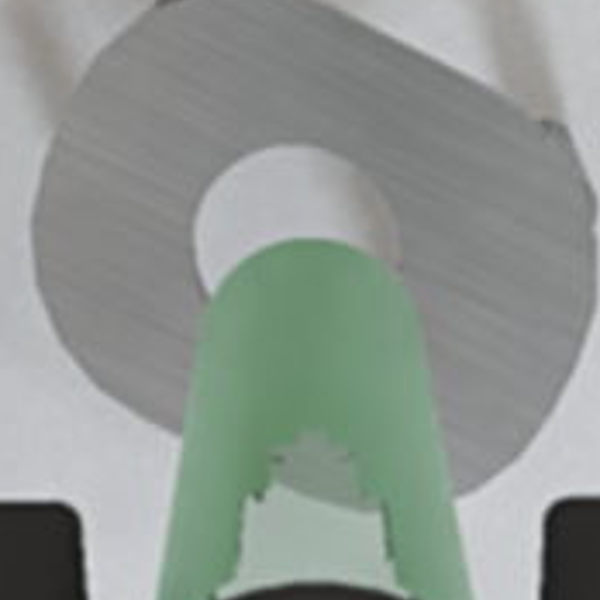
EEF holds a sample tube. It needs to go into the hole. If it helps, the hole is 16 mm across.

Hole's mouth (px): (295, 255)
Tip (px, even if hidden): (311, 348)
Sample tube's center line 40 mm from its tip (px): (313, 543)
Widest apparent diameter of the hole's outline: 217 px
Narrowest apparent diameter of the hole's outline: 208 px
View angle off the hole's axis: 10.5 degrees
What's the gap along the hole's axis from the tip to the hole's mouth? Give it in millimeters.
Unclear when looking along the axis: about 32 to 52 mm. A side view would settle it.
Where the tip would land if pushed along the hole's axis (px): (331, 234)
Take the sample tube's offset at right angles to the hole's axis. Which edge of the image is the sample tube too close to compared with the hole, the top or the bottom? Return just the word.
top
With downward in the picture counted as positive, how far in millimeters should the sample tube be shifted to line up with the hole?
+1.6 mm
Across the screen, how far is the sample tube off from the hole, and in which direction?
2.8 mm to the right
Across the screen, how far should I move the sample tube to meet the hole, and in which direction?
2.8 mm to the left
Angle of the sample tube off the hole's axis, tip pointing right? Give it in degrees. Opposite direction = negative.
-2.4
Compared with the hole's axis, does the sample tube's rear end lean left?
No
